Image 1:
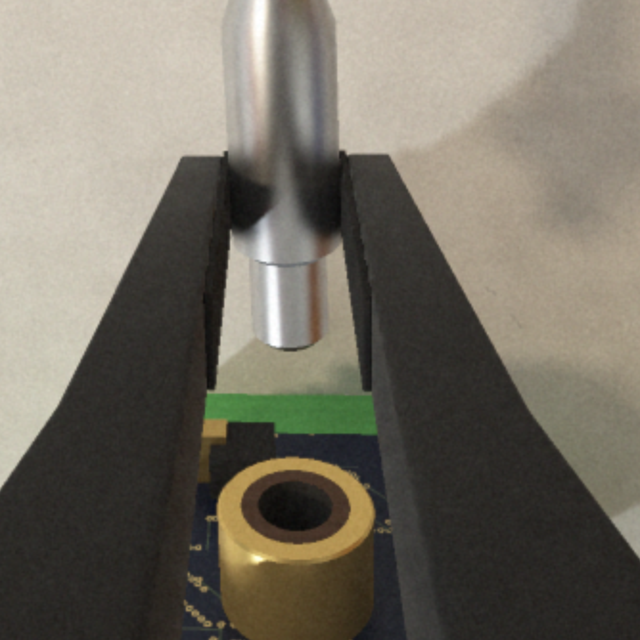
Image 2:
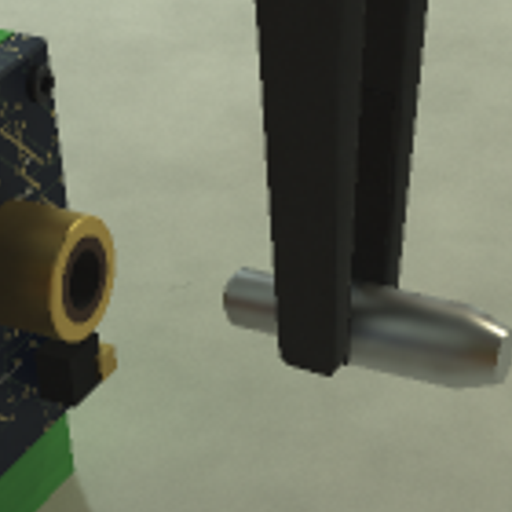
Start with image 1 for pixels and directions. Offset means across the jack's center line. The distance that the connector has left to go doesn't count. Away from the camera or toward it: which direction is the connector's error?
Toward the camera.

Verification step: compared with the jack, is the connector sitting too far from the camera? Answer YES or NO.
NO

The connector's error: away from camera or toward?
Toward the camera.
